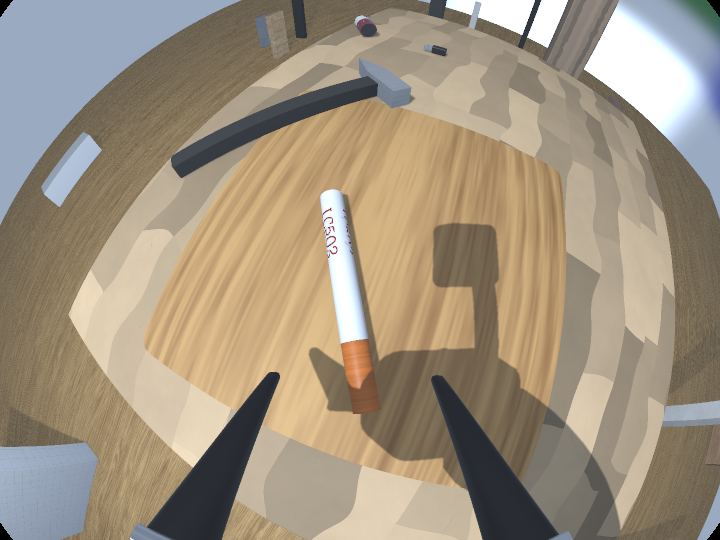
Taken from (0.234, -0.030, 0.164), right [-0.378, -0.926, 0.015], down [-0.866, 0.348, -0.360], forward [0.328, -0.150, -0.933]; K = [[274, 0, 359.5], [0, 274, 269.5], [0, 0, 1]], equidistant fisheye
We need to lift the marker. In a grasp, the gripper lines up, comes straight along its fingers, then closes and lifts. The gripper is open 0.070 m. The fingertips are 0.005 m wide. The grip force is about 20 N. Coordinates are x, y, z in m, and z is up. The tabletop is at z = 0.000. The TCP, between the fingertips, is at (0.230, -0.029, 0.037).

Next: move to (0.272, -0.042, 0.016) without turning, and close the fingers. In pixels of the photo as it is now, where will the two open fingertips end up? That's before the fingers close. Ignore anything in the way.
(288, 298) and (412, 300)

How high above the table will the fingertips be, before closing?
0.016 m

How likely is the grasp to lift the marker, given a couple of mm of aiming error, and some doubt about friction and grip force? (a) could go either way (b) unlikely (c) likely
b

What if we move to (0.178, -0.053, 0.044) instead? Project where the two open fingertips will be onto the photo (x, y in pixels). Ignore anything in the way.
(371, 464) and (516, 446)

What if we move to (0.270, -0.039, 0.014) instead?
(284, 303) and (407, 305)

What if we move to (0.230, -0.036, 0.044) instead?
(290, 371) and (449, 372)

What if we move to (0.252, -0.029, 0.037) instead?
(265, 332) and (412, 336)

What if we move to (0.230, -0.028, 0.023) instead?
(285, 376) and (422, 379)
